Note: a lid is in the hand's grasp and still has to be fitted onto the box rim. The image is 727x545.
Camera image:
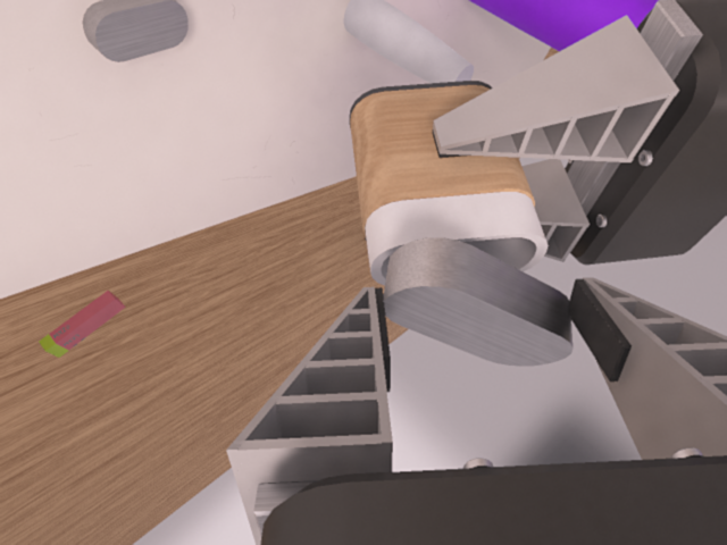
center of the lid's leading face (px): (480, 286)
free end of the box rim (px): (458, 262)
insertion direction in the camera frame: [-0.10, -0.85, 0.51]
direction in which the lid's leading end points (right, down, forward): [0.16, -0.86, 0.49]
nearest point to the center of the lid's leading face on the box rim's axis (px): (466, 294)
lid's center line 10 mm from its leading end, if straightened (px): (488, 315)
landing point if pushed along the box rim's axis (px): (471, 253)
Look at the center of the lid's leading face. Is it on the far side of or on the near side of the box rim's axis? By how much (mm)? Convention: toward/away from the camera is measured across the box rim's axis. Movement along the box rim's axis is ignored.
4 mm to the near side
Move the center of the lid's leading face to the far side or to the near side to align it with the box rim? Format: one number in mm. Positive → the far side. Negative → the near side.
4
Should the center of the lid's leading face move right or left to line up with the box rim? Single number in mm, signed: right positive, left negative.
-5
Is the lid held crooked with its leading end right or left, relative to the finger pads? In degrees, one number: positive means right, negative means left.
11.7
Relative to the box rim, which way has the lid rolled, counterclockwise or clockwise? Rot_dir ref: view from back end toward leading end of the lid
clockwise
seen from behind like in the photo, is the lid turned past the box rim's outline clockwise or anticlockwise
clockwise
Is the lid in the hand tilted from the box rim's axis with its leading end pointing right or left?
right
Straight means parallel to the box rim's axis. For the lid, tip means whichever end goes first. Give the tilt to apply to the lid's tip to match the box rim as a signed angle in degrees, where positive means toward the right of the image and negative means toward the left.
-14.5°
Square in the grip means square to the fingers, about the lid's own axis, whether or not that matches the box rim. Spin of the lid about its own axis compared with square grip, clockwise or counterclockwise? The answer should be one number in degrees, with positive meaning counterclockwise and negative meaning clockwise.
-31.3
